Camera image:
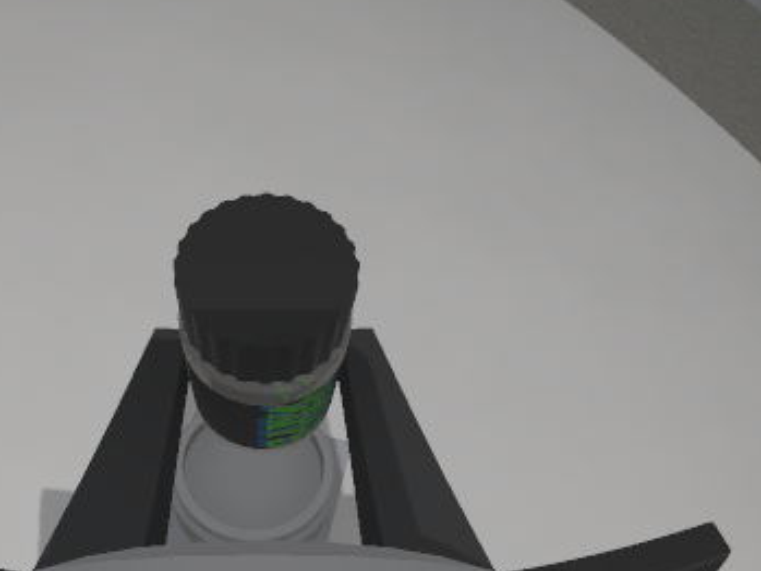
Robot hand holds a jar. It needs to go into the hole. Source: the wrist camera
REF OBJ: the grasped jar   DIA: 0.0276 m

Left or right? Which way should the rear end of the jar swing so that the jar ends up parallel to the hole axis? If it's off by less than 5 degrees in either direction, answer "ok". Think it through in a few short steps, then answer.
Leading end at (262, 393)
30 mm back along its center line: (264, 324)
If it were straight, that would be at (268, 309)
The difference has a component of 3.0 px left
At about 6.1 px/mm, that's 3.0 / 6.1 = 0.5 mm
Its rear end leans asin(0.5 / 30) = 1° that way, so its leading end points right
=> ok
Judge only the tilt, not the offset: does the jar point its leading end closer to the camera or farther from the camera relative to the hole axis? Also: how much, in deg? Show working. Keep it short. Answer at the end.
Leading end at (262, 393)
30 mm back along its center line: (264, 324)
If it were straight, that would be at (268, 309)
The difference has a component of 14.8 px closer to the camera
At about 4.95 px/mm, that's 14.8 / 4.95 = 3.0 mm
Its rear end leans asin(3.0 / 30) = 6° that way, so its leading end points farther from the camera
=> Farther, 6 degrees
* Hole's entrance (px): (253, 464)
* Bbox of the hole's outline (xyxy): [182, 403, 323, 529]
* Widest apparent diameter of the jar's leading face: 115 px
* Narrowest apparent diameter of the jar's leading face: 104 px
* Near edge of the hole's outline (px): (248, 529)
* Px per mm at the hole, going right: 3.9
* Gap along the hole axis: 39.4 mm
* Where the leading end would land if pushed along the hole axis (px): (257, 461)
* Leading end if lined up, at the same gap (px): (257, 396)
